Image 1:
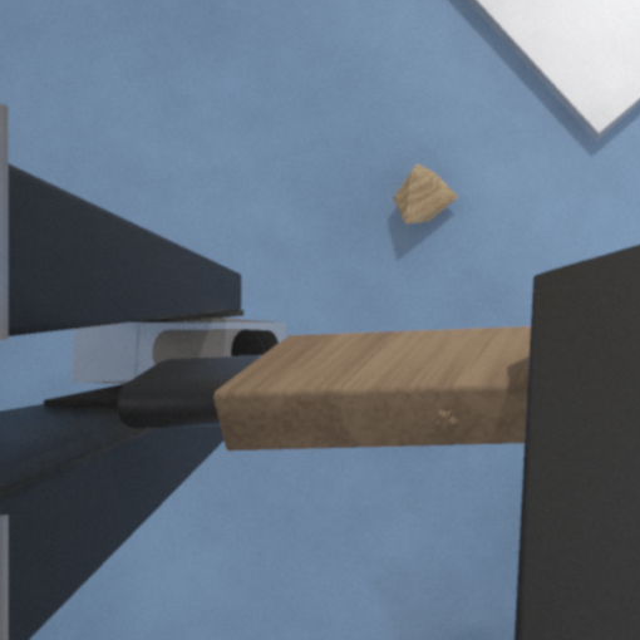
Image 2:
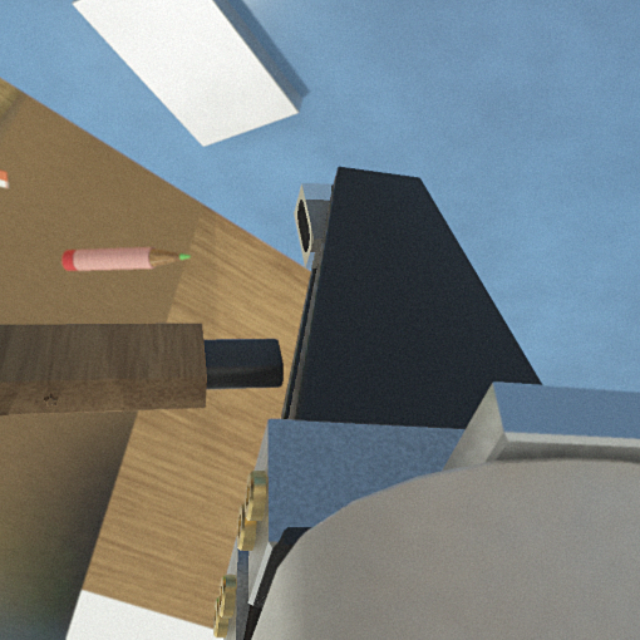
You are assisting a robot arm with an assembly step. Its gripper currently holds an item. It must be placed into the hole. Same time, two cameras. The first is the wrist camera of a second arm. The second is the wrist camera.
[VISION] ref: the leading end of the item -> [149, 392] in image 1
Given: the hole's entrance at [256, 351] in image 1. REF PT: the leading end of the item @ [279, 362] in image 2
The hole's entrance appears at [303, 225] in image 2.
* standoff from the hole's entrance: 10.4 mm
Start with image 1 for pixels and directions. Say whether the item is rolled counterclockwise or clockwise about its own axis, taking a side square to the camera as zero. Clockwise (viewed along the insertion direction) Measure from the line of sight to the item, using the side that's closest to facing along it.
counterclockwise
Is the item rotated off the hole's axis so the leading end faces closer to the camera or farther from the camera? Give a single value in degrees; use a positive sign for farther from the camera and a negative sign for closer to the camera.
-3.6
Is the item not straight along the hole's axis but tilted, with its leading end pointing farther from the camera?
no
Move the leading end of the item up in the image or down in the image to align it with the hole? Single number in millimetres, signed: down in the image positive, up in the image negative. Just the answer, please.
-5.1
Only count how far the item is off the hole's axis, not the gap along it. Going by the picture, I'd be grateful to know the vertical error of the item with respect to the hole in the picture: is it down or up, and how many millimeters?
Down, 5.1 mm
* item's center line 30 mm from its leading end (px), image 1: [429, 383]
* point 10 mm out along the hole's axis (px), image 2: [252, 225]
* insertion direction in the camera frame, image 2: [0.93, -0.02, 0.36]
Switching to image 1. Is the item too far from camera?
No
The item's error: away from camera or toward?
Toward the camera.
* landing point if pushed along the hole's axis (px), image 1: [61, 391]
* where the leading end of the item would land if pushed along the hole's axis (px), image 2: [340, 359]
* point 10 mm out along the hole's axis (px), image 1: [319, 351]
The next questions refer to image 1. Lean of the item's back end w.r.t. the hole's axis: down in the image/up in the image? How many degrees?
up, 2.0°
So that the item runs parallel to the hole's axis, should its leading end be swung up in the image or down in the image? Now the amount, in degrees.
up, 2.0°
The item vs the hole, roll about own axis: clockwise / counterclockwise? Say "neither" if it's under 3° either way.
counterclockwise
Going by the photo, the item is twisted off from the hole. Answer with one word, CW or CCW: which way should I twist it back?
CW
